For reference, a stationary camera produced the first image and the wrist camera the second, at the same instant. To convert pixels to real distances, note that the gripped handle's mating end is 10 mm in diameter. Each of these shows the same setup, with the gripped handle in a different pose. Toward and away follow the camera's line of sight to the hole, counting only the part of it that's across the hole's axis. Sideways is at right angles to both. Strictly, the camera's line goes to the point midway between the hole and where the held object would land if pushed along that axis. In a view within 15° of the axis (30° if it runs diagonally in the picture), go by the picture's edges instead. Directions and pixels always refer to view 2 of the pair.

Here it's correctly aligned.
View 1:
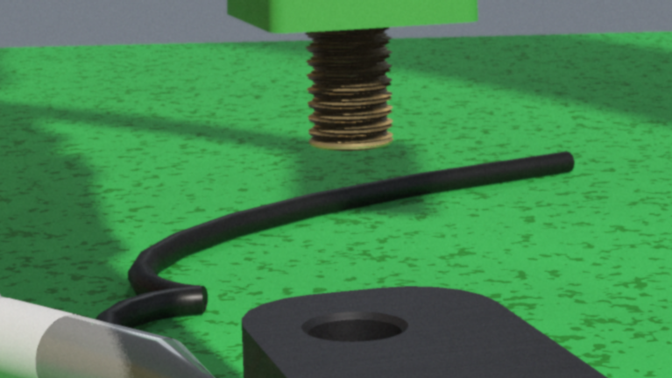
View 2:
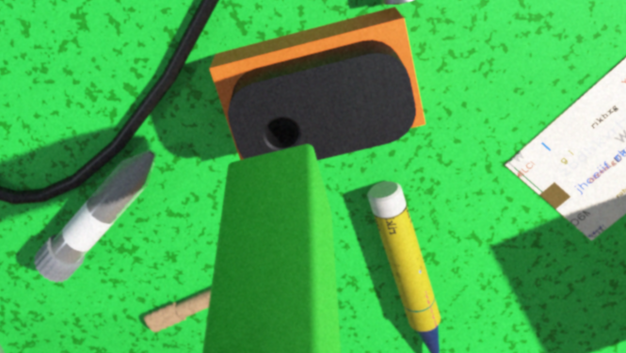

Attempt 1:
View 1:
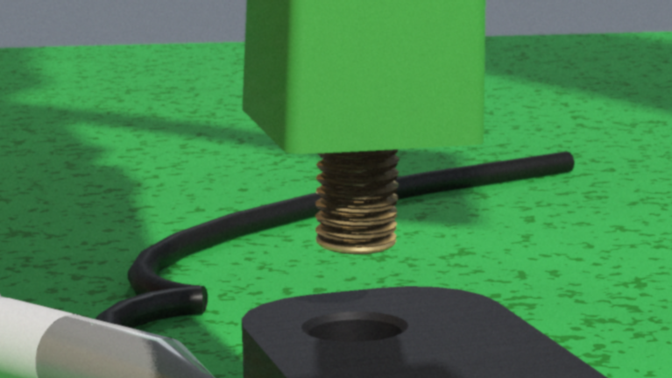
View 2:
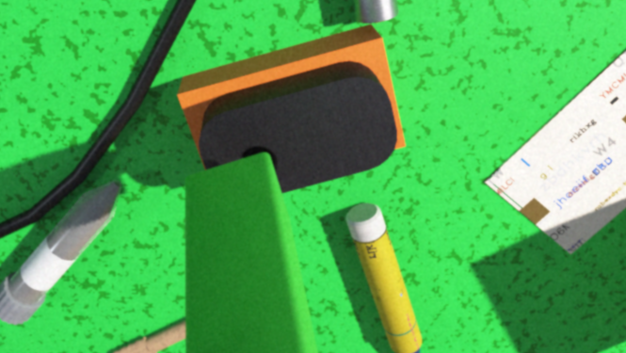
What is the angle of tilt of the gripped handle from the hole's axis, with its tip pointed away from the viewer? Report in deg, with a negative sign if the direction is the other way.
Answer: 3
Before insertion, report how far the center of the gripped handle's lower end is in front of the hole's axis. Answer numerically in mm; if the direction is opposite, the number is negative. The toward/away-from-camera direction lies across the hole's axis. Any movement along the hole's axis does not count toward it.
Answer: 0
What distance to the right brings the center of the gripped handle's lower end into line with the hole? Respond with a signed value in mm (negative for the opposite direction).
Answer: 6
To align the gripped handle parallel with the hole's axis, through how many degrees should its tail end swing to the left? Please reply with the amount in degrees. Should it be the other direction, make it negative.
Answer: 4
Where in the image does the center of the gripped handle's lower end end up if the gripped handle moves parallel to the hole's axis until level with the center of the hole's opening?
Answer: [236, 163]
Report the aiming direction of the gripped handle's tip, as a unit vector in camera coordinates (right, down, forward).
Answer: [-0.13, -0.32, 0.94]

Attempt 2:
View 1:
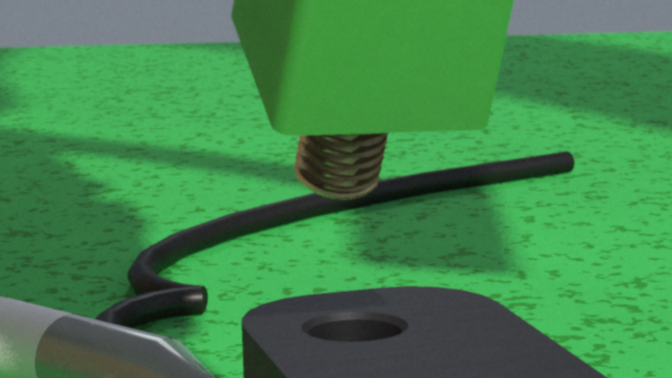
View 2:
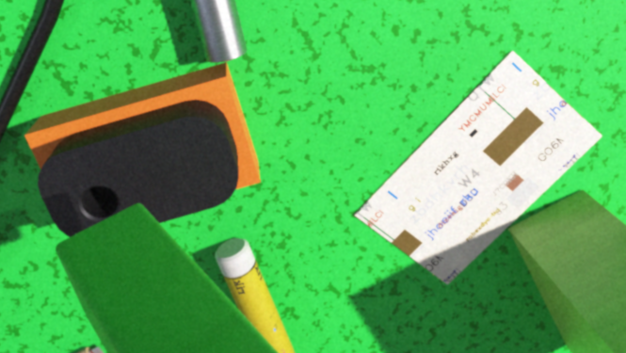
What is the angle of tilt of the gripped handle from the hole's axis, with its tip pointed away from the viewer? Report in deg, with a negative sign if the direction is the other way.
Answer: 20
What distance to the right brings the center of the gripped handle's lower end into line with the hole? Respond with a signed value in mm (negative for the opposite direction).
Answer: -5
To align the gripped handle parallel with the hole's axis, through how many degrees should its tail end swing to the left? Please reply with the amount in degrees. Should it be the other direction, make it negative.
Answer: 19
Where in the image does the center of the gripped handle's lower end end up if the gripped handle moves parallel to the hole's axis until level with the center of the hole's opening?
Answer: [114, 208]
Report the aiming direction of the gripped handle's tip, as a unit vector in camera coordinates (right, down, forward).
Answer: [-0.51, -0.11, 0.85]

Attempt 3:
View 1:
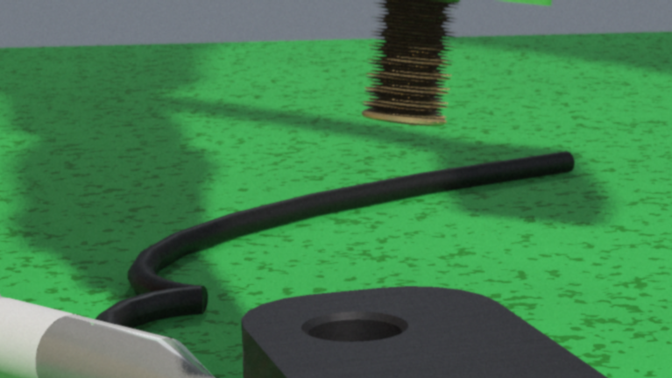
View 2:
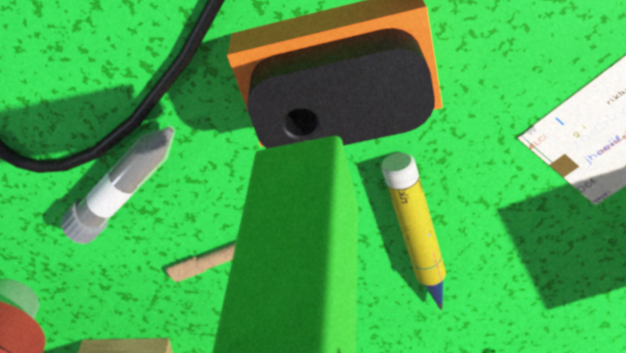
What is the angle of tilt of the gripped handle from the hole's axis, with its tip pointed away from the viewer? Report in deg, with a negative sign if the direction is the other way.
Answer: 8
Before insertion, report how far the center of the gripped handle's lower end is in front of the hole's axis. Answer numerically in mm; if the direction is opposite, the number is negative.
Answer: 6
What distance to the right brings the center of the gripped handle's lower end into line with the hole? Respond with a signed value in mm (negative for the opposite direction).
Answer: -3
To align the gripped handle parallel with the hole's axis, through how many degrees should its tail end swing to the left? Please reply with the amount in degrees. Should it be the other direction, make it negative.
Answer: -4
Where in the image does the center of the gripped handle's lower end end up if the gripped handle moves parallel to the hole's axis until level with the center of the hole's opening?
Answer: [308, 108]
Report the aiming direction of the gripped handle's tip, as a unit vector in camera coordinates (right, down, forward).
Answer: [0.10, -0.40, 0.91]

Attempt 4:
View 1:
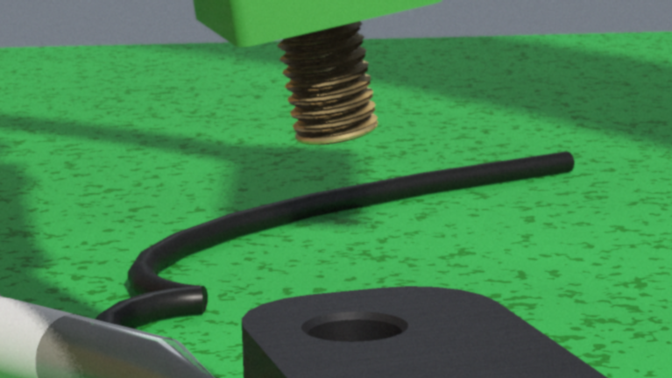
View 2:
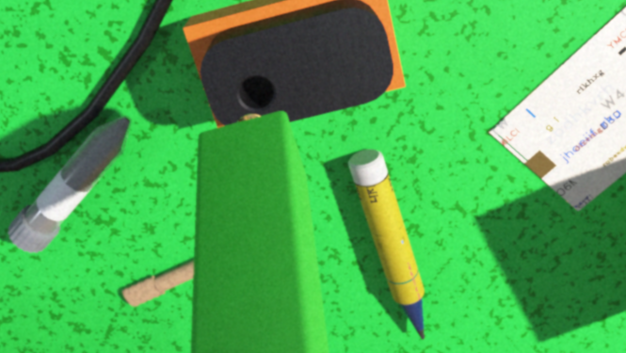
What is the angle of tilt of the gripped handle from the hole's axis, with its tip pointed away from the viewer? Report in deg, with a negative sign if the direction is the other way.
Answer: -8
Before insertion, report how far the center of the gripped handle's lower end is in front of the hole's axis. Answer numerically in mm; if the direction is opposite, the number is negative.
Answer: -2
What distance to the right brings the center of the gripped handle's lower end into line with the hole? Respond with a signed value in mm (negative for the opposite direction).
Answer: 0
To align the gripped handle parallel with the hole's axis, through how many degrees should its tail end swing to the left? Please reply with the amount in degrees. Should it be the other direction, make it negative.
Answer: 6
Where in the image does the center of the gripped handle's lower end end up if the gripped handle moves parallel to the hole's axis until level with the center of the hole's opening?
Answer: [256, 98]
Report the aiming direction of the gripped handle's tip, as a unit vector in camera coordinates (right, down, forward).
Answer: [-0.08, -0.49, 0.87]

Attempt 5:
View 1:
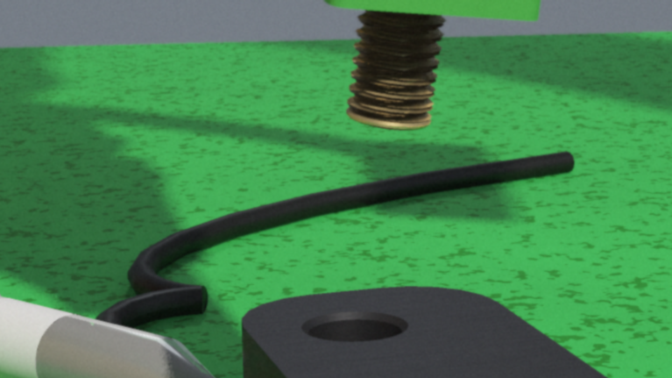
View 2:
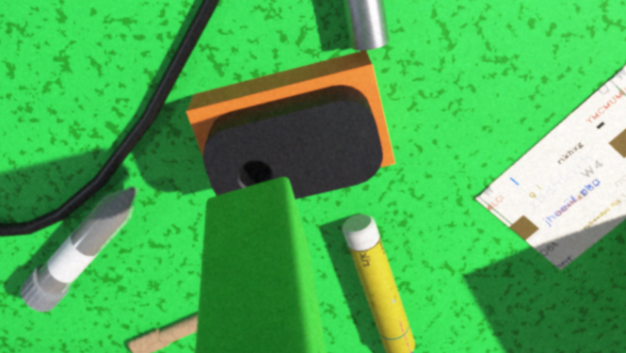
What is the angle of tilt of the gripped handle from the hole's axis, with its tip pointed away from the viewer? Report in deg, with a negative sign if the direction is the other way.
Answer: 9
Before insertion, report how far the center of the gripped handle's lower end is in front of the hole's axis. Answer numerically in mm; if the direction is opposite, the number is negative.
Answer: 4
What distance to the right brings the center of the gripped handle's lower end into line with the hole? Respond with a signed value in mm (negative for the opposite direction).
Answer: -2
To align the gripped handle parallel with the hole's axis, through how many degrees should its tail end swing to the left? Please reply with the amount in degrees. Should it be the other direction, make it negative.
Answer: 3
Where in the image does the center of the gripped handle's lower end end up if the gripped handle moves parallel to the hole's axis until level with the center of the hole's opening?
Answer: [260, 165]
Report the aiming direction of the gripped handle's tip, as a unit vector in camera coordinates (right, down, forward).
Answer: [-0.07, -0.22, 0.97]
